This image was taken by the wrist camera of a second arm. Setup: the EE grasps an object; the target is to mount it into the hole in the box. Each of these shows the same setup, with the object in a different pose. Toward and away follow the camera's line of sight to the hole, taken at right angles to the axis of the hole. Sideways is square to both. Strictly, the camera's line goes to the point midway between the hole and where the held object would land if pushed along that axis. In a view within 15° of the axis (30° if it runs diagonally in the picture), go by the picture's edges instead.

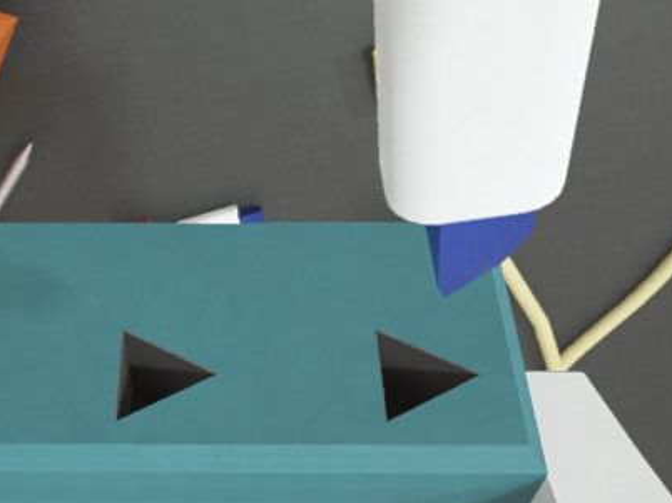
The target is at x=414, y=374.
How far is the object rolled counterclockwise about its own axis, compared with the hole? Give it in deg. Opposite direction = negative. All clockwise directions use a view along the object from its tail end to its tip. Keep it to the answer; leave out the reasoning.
1
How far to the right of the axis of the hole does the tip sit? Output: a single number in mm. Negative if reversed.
1.0
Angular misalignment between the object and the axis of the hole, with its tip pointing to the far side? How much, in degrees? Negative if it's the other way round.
4
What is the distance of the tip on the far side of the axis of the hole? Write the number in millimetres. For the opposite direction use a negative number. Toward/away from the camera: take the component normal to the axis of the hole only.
-2.5
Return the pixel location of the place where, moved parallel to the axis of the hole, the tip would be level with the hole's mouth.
x=418, y=399

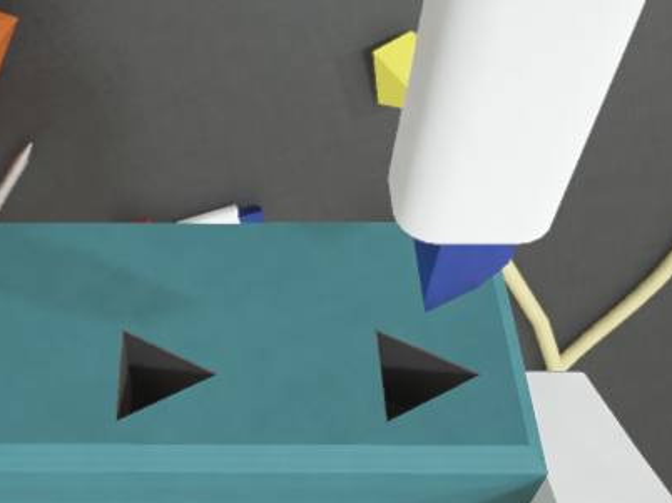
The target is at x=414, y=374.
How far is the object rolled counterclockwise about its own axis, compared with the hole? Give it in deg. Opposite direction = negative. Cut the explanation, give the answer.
0
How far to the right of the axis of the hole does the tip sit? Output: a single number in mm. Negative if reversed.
0.0
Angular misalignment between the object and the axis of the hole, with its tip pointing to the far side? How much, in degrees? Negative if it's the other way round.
0
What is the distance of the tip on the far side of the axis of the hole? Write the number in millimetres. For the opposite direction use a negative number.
0.0
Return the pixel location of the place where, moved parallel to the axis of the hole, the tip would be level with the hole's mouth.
x=414, y=374

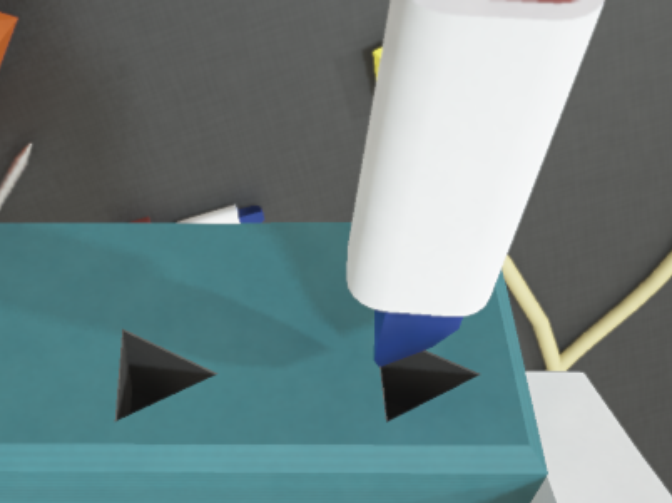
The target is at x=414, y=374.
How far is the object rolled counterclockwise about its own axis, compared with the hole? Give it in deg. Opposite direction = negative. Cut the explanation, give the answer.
-6
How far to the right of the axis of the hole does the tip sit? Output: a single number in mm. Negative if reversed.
-2.1
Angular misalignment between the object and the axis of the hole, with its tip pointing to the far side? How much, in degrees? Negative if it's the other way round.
0
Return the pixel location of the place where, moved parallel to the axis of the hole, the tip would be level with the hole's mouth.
x=389, y=372

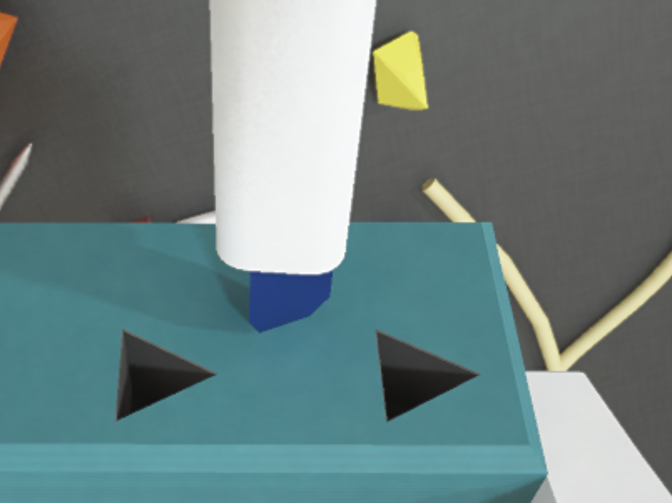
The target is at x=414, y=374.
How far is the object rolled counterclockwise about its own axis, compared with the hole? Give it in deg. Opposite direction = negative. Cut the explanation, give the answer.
-6
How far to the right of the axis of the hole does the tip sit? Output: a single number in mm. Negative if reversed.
-13.2
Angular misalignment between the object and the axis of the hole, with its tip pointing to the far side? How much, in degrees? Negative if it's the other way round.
-4
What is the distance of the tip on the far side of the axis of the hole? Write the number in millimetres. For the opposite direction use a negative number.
3.9
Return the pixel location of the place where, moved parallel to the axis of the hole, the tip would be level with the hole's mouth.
x=277, y=316

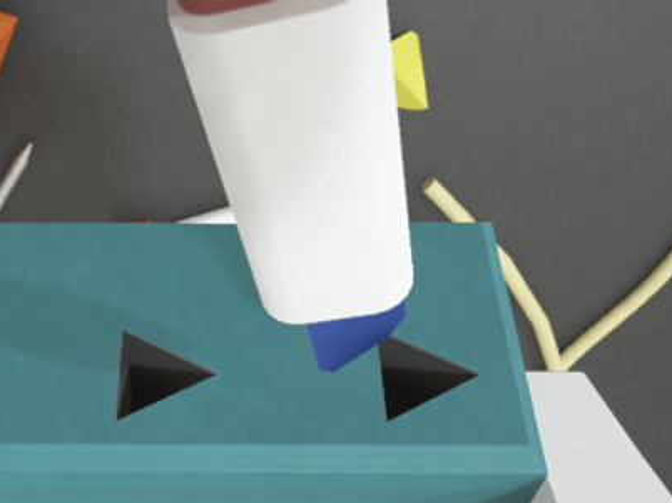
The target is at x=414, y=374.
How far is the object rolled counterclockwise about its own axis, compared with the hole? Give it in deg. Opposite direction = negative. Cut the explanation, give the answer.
0
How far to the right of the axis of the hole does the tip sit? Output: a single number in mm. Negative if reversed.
-5.9
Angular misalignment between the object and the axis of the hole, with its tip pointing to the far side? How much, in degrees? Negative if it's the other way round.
6
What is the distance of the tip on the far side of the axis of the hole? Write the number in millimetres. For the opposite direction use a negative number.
-4.3
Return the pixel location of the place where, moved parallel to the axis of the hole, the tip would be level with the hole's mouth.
x=339, y=396

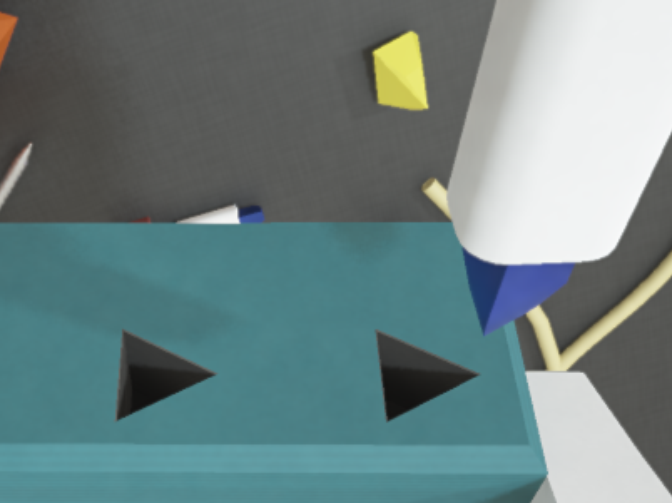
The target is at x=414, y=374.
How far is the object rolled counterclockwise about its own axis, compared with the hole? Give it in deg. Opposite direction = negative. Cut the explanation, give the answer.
3
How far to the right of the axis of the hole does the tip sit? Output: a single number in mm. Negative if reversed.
4.5
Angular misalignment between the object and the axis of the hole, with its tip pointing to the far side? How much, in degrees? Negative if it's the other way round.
-2
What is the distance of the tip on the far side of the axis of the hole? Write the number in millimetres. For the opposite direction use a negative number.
-0.7
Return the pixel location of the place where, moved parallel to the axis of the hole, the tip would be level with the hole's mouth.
x=461, y=395

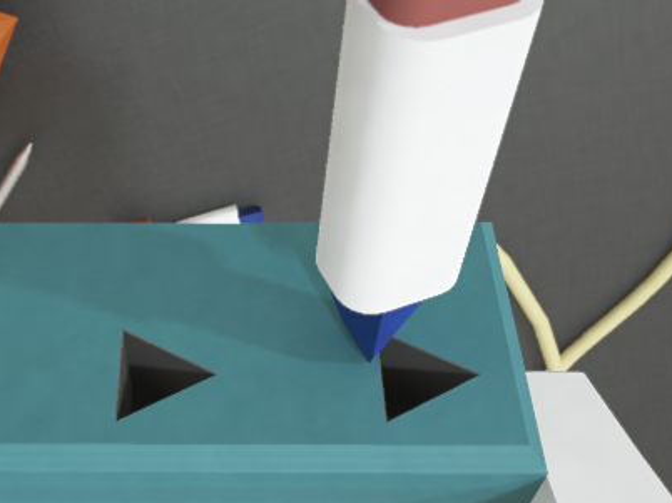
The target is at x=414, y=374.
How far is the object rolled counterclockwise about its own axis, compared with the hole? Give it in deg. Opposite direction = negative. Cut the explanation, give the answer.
22
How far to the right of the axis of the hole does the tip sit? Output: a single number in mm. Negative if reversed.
-4.6
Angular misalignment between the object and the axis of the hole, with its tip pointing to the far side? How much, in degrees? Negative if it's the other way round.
-1
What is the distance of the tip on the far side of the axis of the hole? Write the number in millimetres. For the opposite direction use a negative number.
2.7
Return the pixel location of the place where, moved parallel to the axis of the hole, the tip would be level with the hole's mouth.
x=370, y=339

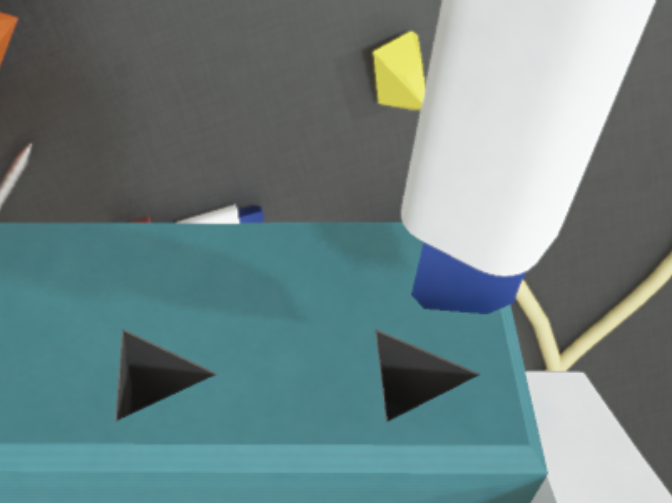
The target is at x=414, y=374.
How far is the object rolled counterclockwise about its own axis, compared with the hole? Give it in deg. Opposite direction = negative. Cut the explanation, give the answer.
-38
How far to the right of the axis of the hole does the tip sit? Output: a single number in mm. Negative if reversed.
1.4
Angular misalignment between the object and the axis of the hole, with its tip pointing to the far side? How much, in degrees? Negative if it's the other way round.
2
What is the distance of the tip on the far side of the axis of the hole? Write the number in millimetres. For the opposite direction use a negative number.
3.2
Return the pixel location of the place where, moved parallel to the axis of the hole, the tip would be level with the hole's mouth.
x=437, y=351
